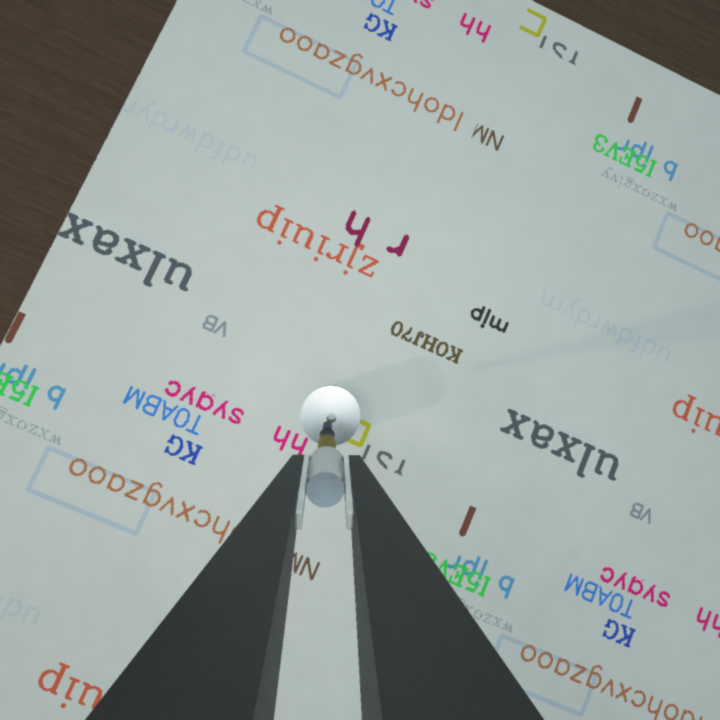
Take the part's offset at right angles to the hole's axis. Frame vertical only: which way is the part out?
Toward the bottom
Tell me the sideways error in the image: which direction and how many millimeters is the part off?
Left, 1.6 mm
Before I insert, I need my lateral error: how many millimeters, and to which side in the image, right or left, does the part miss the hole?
1.6 mm, left
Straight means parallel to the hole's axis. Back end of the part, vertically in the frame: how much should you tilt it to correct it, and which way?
11°, up
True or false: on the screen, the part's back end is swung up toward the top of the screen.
False
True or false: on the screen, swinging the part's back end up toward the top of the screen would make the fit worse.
False
